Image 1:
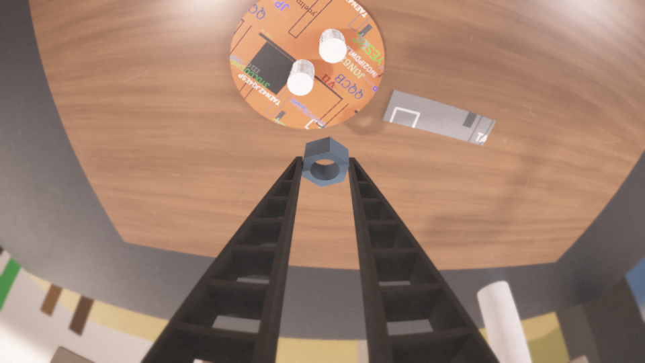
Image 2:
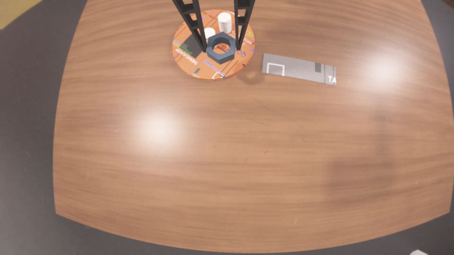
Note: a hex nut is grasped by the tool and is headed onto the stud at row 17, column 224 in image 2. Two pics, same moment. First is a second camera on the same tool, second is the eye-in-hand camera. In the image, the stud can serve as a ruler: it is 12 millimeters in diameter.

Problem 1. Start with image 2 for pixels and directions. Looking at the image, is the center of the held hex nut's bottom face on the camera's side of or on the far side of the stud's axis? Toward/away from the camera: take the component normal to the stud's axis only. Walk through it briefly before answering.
Image 2: leading end at (222, 51), stud at (224, 17)
Image 1: leading end at (325, 154), stud at (332, 50)
Let g be the gap along the axis, d the offset away from image 2's camera, and s the offset to the right in image 2
s ≈ -5.4 mm
In image 2 it looks -25.0 mm out along the axis: 0.62 g + 0.79 d + 0.02 s = -25.0
In image 1 it looks 46.6 mm out along the axis: 0.28 g - 0.96 d + 0.01 s = 46.6
Solving: g = 15.9 mm, d = -44.0 mm
Final answer: Camera's side
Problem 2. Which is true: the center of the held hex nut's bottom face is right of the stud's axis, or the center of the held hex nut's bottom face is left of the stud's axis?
Left
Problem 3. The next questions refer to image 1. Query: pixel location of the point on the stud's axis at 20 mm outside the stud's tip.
(333, 65)
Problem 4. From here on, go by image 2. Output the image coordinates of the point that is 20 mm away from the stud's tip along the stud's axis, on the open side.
(222, 2)
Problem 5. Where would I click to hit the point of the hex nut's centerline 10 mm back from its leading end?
(221, 45)
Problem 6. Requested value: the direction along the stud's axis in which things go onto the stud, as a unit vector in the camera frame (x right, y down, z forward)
[0.05, 0.11, 0.99]
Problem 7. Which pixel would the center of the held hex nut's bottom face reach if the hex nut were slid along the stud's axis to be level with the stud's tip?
(223, 60)
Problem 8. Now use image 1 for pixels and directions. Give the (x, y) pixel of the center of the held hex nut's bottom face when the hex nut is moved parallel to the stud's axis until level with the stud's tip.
(325, 135)
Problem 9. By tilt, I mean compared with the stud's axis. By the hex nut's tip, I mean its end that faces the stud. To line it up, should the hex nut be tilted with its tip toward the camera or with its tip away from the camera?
Tilt it 5° with its tip away from the camera.
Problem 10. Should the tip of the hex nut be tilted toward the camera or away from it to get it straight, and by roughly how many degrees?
Away from the camera, 5°
